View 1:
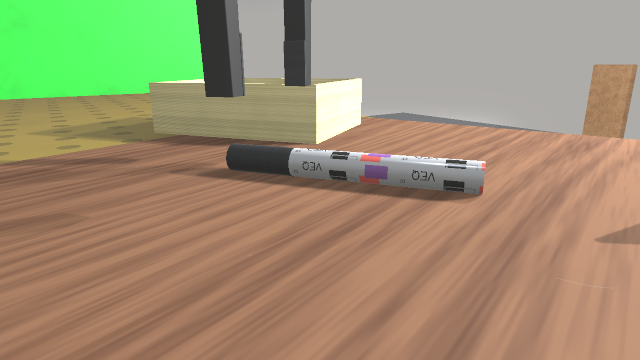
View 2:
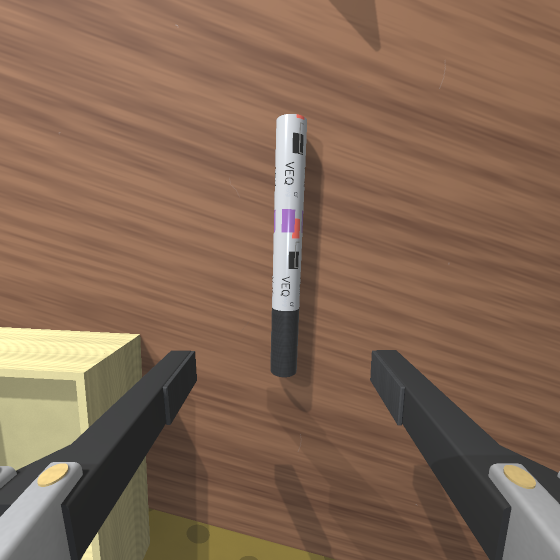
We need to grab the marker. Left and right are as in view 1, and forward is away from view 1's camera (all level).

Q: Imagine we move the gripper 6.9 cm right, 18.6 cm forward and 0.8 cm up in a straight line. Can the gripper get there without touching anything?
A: Yes
